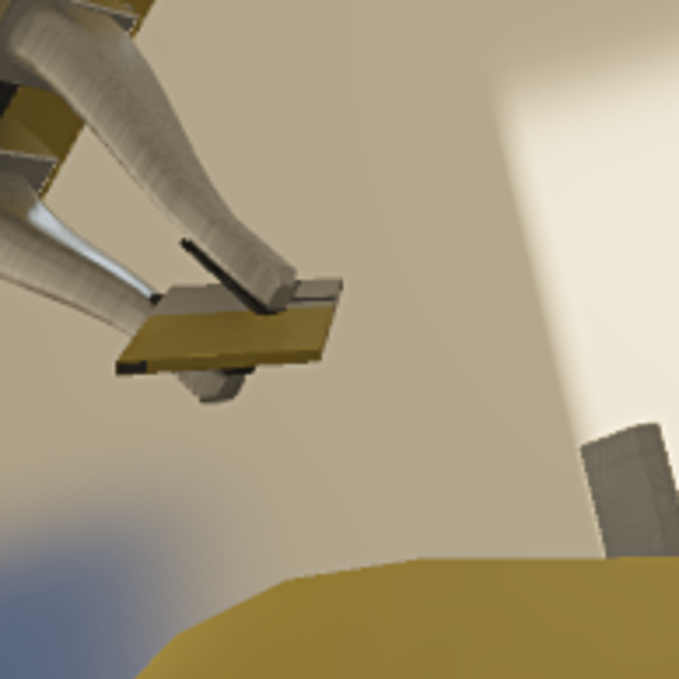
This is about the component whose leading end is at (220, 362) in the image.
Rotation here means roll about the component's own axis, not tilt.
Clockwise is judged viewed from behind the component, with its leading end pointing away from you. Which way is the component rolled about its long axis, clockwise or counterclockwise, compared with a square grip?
Clockwise

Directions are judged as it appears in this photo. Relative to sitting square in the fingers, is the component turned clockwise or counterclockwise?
Counterclockwise

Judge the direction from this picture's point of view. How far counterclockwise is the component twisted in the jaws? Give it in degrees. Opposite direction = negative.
27
